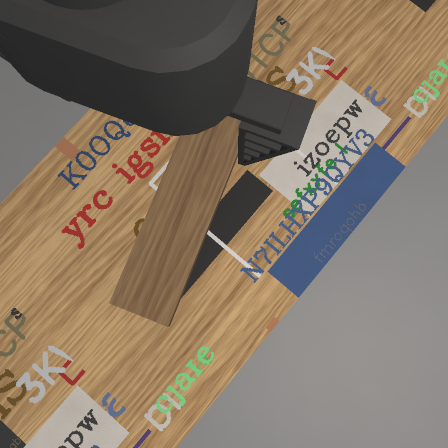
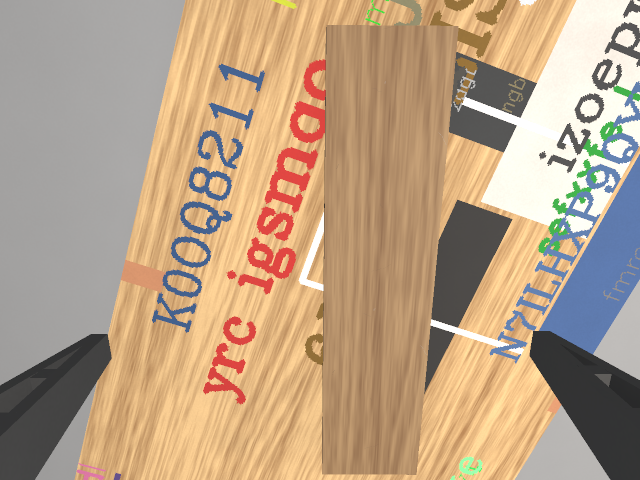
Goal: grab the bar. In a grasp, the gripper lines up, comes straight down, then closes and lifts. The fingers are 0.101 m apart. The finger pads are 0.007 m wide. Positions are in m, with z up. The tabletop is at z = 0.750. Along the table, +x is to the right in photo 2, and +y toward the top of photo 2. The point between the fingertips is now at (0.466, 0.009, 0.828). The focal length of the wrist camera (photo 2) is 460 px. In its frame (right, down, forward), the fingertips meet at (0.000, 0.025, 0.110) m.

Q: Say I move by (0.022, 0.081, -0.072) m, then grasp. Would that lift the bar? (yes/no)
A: no

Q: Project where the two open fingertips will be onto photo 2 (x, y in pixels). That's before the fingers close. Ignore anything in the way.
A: (235, 15) and (539, 13)

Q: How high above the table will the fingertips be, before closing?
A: 0.005 m

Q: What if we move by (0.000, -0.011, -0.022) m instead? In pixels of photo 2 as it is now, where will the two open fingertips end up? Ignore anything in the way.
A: (147, 337) and (493, 335)

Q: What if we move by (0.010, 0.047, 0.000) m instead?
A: (126, 147) and (614, 143)

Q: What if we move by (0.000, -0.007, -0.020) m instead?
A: (143, 330) and (496, 327)

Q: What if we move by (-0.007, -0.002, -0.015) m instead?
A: (107, 321) and (478, 319)
